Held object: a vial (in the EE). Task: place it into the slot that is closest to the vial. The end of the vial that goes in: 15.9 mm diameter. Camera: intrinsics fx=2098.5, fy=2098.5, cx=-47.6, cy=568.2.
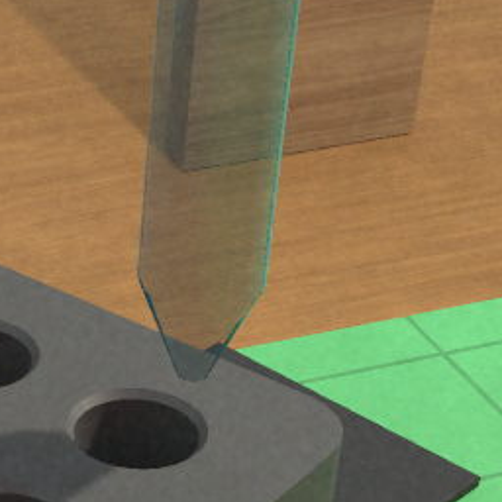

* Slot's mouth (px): (137, 427)
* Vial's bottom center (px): (191, 373)
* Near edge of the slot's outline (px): (133, 464)
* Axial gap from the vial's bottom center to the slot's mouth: 8.9 mm
